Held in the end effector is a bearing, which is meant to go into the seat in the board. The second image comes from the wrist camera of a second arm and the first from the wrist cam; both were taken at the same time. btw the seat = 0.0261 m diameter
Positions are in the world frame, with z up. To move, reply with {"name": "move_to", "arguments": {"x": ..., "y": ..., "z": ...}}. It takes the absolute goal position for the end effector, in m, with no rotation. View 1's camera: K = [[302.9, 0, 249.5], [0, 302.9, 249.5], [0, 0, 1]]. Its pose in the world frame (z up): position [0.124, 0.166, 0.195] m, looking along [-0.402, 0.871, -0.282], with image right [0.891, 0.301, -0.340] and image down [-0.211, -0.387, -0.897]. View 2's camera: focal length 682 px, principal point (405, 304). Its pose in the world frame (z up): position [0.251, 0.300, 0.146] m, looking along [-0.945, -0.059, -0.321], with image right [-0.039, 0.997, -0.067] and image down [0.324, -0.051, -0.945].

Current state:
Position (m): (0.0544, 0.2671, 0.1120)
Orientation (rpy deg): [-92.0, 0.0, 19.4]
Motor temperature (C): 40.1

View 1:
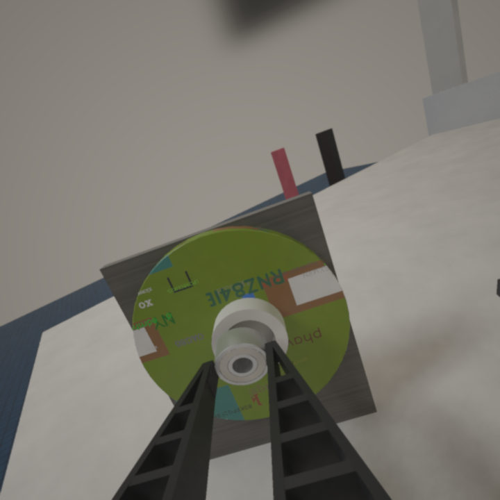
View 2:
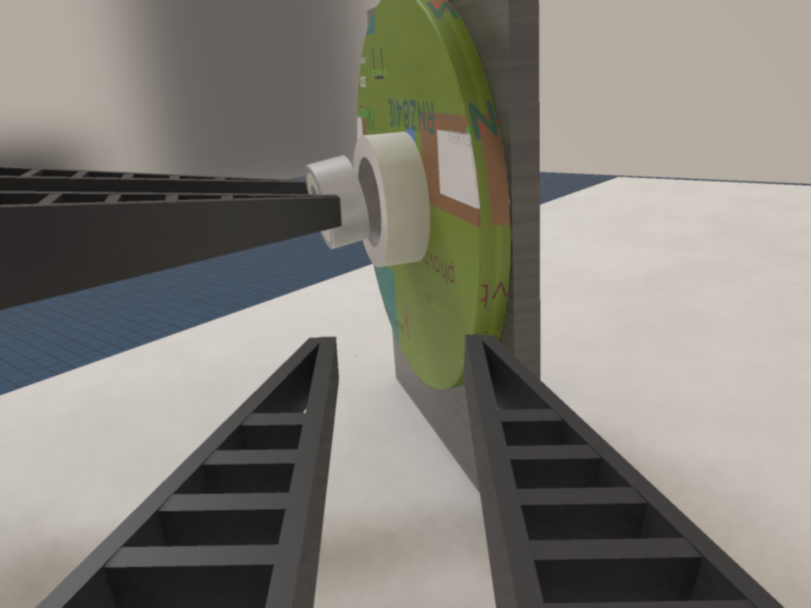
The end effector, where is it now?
(0.0544, 0.2671, 0.1120)
